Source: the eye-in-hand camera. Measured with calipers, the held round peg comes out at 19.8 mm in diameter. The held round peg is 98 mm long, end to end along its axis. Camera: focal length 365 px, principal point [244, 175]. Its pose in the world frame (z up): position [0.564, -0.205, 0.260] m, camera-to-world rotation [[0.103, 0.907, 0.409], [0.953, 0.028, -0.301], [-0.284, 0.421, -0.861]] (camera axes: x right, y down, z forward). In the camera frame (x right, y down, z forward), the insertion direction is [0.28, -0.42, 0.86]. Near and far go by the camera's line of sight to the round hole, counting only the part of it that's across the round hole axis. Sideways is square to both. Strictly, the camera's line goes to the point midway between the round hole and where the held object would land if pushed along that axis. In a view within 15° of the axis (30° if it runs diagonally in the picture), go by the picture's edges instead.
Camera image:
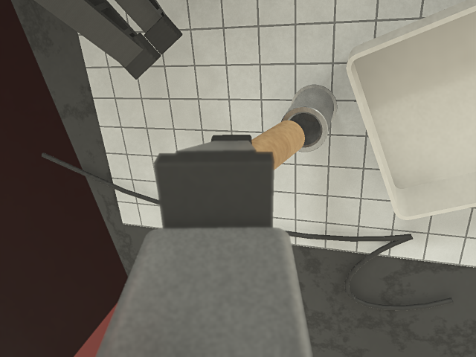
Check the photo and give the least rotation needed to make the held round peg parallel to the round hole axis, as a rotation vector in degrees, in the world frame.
[-14, 2, 0]
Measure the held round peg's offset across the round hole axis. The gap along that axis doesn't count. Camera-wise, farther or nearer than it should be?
Farther
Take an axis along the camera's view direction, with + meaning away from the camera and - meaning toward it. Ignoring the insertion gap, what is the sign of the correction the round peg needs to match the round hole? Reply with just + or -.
-
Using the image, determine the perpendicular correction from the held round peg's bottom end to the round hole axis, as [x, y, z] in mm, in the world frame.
[-2.4, 7.3, 0.0]
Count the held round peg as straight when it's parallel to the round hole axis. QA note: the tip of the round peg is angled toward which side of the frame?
Right
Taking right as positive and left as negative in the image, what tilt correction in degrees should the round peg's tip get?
-13°
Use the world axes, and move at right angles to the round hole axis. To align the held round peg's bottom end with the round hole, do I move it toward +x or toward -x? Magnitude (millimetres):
2.4 mm -x
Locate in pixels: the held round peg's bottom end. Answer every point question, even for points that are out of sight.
[290, 135]
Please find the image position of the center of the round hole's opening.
[303, 130]
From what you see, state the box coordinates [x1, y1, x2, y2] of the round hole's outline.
[286, 113, 320, 145]
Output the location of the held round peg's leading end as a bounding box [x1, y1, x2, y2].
[278, 122, 302, 148]
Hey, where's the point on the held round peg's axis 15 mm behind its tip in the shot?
[279, 143]
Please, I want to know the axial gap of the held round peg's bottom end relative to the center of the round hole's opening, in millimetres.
3.1
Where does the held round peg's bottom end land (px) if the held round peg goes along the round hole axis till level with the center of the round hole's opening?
[291, 133]
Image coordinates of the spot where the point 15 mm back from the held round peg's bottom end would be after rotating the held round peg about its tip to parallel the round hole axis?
[285, 144]
